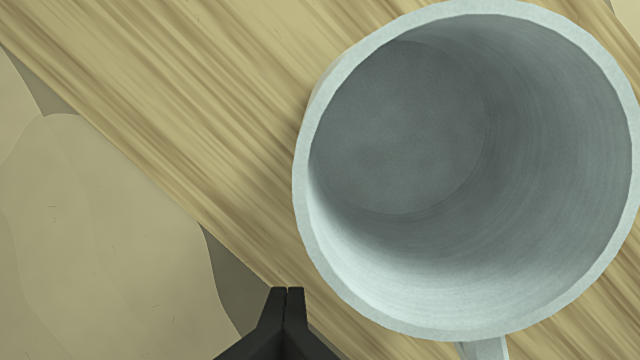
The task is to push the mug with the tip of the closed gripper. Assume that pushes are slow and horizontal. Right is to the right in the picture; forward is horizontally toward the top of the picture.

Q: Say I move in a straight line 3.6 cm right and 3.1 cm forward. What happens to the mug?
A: It slides along with almost no turn.

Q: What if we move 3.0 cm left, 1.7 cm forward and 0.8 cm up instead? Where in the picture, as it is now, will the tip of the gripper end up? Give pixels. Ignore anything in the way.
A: (187, 269)

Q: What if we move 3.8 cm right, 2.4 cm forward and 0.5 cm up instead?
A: (408, 244)

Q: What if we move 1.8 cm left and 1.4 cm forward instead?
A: (232, 266)

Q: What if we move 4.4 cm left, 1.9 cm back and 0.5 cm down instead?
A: (166, 346)
